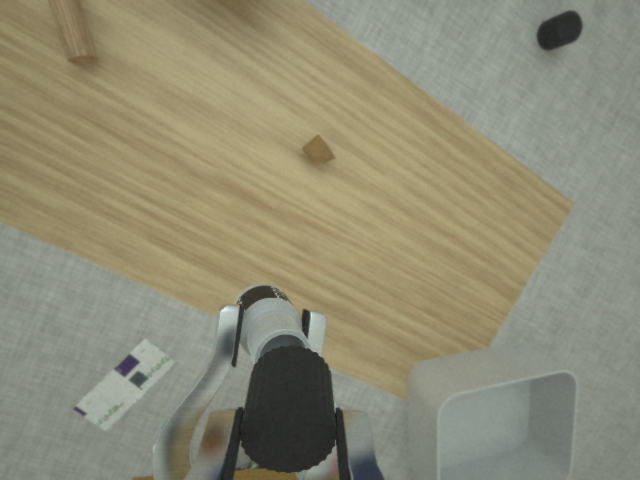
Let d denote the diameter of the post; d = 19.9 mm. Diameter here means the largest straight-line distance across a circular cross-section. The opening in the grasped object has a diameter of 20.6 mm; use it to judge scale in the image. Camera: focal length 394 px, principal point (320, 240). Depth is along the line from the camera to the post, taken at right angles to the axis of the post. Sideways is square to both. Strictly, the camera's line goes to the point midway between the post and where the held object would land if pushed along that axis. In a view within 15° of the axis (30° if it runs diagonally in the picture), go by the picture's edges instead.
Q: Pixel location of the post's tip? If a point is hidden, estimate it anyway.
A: (283, 357)
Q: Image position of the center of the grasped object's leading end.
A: (291, 379)
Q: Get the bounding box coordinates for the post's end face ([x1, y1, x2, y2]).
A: [253, 329, 311, 384]
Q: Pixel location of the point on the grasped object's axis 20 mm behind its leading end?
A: (288, 430)
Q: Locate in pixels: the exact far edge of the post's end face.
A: (294, 380)
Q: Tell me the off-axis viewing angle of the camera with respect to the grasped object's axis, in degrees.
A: 40°
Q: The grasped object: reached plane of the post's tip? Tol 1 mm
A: no
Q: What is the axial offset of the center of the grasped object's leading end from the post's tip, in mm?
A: 11 mm
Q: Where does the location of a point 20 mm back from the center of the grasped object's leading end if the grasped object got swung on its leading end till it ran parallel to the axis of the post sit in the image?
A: (309, 418)
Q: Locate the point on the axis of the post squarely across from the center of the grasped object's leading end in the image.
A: (291, 373)
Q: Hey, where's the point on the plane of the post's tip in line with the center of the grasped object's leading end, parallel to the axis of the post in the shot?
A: (283, 362)
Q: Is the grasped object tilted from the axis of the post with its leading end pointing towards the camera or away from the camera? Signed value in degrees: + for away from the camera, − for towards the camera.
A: -3
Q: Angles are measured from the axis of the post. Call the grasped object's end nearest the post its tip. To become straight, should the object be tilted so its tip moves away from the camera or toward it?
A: It should be tilted so its tip moves away from the camera.
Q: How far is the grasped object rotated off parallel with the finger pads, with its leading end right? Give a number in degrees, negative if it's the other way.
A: 0
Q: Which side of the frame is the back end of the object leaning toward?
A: Left
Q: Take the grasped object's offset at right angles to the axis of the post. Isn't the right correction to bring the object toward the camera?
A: Yes
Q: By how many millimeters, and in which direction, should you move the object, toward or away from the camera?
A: 2 mm toward the camera
